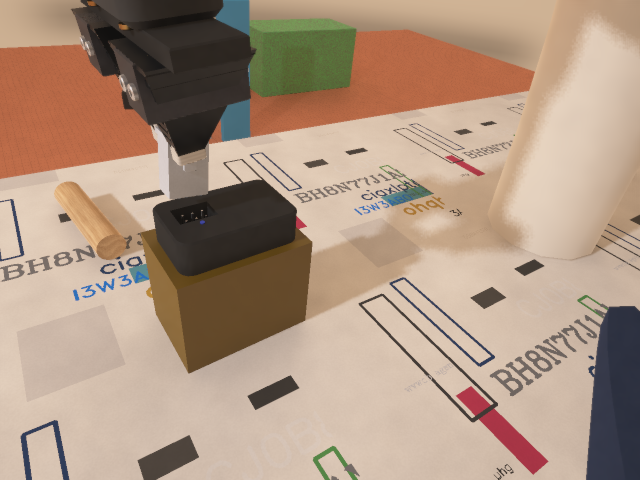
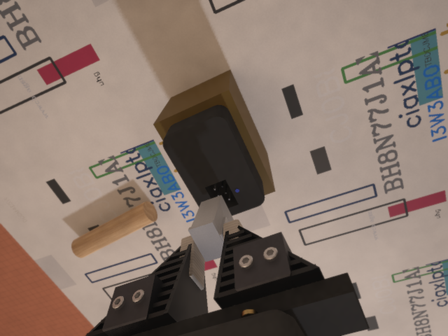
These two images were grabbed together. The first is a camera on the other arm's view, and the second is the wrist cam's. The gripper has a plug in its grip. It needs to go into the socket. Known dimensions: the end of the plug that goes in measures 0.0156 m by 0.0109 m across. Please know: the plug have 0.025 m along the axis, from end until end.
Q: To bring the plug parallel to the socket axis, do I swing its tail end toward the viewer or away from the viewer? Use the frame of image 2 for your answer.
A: away
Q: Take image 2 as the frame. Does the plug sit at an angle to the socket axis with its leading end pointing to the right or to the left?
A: right
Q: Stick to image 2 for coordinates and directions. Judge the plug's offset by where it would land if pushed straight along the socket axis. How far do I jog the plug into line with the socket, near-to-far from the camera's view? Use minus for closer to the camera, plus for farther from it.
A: -3.3 mm
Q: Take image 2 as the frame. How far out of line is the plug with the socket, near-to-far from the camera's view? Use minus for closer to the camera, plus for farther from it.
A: +3.3 mm
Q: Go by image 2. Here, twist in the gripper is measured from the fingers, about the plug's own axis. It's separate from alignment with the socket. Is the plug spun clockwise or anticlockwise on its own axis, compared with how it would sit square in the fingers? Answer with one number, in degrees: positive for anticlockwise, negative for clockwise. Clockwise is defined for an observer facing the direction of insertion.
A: 0
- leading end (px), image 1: (184, 191)
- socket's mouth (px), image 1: (194, 212)
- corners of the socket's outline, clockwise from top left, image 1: (169, 210), (206, 201), (218, 214), (180, 224)
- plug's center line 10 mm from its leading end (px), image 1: (183, 168)
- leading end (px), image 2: (218, 211)
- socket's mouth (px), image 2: (221, 196)
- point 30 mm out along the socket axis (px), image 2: (219, 234)
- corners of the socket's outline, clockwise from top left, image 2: (204, 187), (225, 179), (238, 204), (218, 211)
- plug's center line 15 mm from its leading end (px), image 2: (213, 229)
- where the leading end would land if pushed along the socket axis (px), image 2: (219, 201)
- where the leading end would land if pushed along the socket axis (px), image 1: (186, 210)
